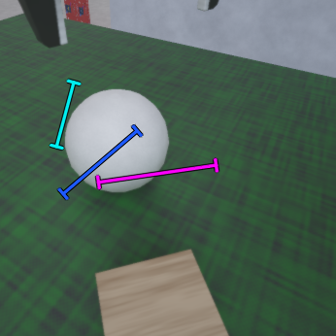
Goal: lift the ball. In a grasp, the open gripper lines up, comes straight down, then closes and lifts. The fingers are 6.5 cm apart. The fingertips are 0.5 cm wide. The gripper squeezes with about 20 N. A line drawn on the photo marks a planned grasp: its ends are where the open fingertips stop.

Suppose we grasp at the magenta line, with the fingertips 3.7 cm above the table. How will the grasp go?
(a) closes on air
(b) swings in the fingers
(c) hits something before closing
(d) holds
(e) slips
a
